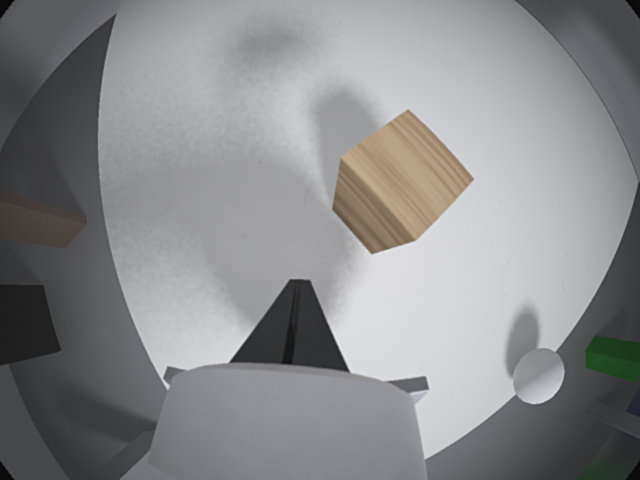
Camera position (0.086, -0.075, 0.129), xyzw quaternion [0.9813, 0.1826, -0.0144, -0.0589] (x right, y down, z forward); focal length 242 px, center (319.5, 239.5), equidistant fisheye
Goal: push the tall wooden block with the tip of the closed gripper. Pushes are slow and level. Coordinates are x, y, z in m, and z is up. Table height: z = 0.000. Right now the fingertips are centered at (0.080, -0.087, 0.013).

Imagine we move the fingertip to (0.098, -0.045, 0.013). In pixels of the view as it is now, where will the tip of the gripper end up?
(366, 220)

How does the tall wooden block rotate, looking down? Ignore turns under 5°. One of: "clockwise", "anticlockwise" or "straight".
straight
